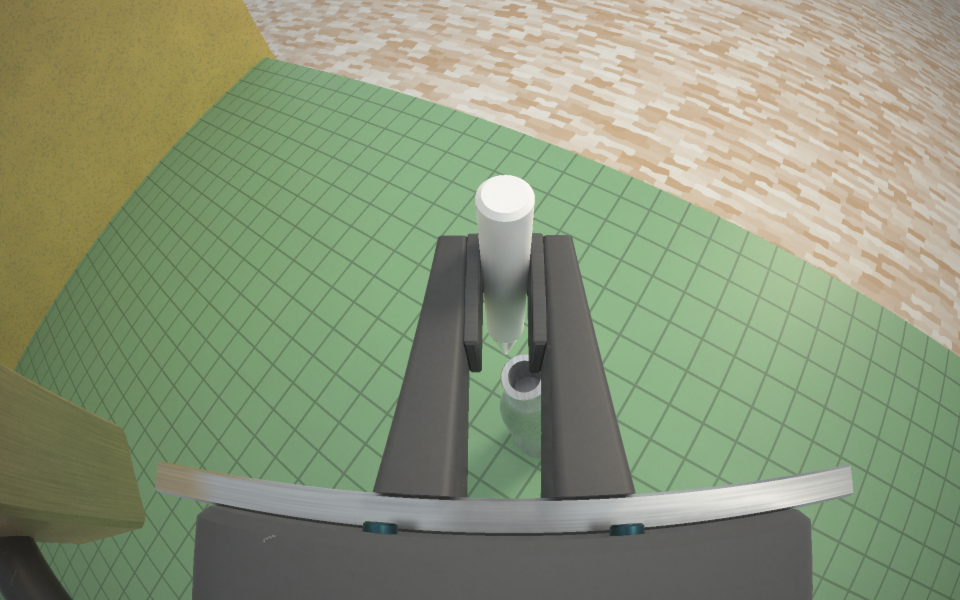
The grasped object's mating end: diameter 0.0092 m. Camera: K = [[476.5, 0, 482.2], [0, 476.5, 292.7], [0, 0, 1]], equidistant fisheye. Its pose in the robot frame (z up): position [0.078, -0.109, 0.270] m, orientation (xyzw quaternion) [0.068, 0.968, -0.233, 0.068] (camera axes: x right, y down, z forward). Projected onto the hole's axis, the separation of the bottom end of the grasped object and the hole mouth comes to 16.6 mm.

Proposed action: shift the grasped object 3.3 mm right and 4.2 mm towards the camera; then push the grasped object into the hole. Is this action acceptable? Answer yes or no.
No. Swing the grasped object's upper end 7° left, pivoting on its tip. Then make that move, and slide it straight in.

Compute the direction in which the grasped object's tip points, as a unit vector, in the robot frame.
[0.12, -0.01, -0.99]

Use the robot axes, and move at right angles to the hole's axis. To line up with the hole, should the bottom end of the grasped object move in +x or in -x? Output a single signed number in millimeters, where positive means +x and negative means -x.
-4.0

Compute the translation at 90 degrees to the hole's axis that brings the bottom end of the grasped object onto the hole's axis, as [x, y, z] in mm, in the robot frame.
[-4.0, 3.6, 0.0]

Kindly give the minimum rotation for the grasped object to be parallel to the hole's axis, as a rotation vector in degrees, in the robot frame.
[1, 7, 0]

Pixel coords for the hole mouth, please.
[524, 376]

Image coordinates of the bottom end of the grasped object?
[505, 351]

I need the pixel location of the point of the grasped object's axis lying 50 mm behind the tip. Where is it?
[505, 270]

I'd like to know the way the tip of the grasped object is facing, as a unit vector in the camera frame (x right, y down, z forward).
[0.04, 0.45, 0.89]

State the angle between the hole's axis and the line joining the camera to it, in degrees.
17°

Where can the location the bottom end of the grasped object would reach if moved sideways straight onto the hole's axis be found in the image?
[519, 360]

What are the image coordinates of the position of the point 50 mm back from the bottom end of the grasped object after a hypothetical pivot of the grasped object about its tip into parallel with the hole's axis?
[476, 271]
